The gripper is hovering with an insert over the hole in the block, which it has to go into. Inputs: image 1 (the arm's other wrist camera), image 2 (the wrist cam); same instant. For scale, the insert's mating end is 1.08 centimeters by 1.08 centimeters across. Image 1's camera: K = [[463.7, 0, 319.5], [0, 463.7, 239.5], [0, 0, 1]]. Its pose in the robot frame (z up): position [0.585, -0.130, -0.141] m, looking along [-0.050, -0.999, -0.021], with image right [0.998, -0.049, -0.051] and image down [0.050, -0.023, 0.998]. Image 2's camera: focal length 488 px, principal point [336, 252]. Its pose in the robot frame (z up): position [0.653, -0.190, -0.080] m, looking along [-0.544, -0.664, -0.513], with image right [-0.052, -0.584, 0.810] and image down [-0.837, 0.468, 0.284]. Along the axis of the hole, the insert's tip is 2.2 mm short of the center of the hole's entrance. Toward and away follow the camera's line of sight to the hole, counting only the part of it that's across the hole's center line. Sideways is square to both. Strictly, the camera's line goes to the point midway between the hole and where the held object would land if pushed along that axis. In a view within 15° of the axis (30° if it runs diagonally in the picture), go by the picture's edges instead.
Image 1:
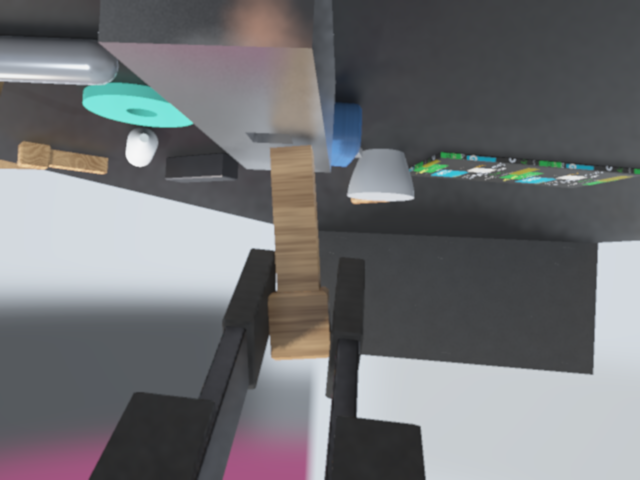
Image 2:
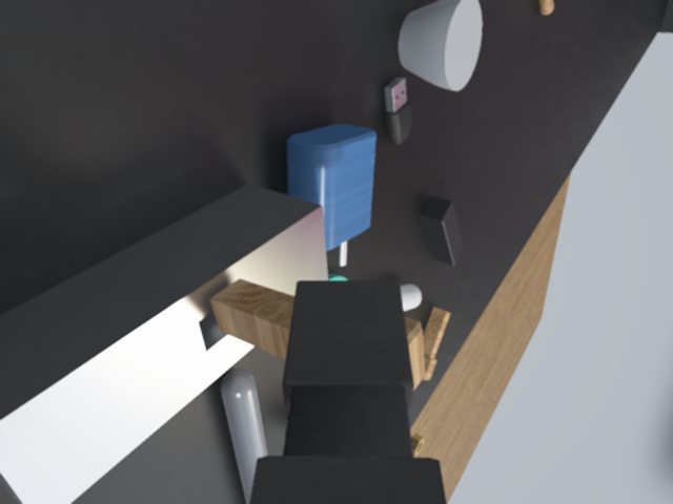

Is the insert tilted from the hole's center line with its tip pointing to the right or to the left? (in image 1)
left

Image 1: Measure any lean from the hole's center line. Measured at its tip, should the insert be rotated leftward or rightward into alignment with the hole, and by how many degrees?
Rightward, 6°

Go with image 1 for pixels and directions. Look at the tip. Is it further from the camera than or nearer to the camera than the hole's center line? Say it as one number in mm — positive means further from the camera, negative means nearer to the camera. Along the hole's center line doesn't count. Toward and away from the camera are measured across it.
3.1

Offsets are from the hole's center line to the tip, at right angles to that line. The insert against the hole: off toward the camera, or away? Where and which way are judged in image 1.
away

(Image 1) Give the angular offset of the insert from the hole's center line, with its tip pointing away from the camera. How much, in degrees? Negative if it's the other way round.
1

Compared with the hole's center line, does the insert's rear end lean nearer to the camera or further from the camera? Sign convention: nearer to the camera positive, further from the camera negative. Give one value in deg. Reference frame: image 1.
1

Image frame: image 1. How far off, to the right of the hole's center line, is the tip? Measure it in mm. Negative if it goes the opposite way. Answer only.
6.1

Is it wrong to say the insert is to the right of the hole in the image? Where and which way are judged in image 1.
No
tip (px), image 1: [292, 150]
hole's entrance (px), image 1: [270, 138]
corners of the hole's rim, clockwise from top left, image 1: [244, 132], [288, 134], [293, 144], [253, 142]
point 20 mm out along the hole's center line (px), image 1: [266, 214]
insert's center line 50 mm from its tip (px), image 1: [302, 335]
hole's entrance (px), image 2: [217, 325]
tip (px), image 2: [229, 304]
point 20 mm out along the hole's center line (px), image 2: [271, 354]
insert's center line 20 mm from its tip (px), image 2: [284, 325]
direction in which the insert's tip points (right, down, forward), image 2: [-0.80, -0.19, 0.57]
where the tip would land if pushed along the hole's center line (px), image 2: [224, 302]
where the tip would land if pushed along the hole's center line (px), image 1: [292, 142]

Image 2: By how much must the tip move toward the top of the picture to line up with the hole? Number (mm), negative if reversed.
-6.5

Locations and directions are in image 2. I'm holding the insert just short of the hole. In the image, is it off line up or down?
up
